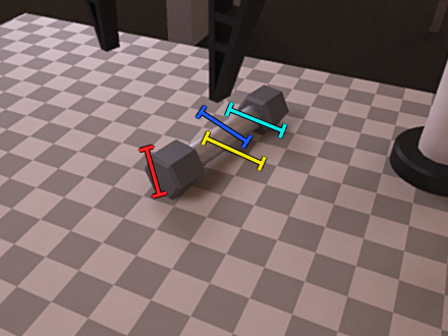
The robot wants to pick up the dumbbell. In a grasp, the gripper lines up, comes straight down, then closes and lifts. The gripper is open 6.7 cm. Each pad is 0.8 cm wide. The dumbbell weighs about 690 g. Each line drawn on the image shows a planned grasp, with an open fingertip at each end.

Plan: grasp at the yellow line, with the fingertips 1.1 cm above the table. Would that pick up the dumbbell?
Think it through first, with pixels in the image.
Open fingertips: (205, 138) and (261, 163)
Way in: clear.
The fingers overlap it by 2.1 cm from their tips.
Width at the pads: 2.3 cm
Once gripped, the pads press on it head-on.
Weight: about 690 g
Center of mass: (222, 137), 0.2 cm horizontally from the middle of where it's gripped
The pads can hold that.
Answer: Yes
